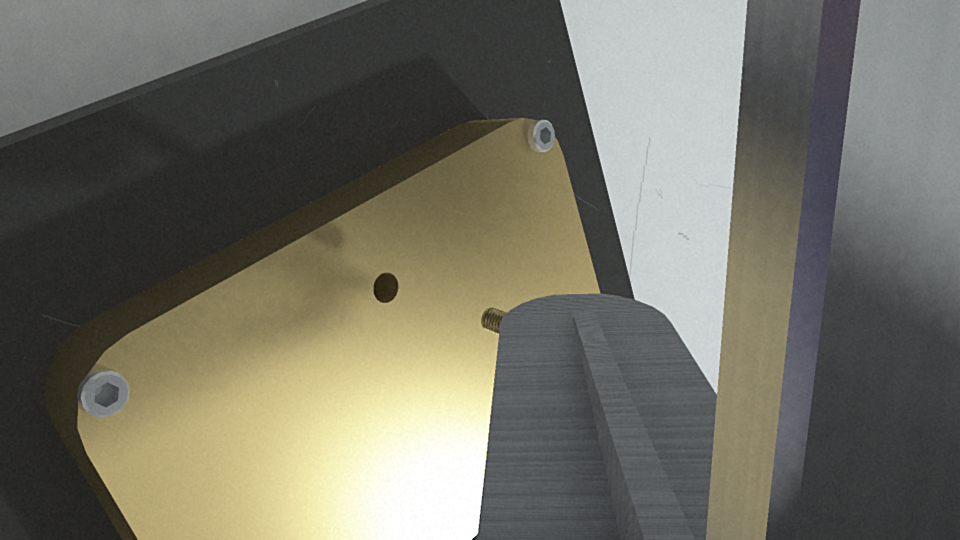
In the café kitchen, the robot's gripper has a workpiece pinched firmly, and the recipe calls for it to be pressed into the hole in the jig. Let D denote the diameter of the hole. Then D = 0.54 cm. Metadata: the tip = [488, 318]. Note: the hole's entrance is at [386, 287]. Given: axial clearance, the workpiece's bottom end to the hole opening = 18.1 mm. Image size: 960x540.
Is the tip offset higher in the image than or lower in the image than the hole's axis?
lower
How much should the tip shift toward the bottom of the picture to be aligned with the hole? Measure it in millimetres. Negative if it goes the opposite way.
-2
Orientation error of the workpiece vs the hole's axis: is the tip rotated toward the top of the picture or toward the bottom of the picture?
up
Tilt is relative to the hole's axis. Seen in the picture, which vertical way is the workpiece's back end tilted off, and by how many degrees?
Down, 7°
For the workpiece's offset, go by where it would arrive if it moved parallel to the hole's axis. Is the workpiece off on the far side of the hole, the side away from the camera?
Yes
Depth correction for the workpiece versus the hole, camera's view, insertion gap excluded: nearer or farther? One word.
nearer
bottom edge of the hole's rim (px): [382, 302]
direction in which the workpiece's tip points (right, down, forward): [-0.68, -0.23, 0.69]
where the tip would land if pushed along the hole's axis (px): [421, 304]
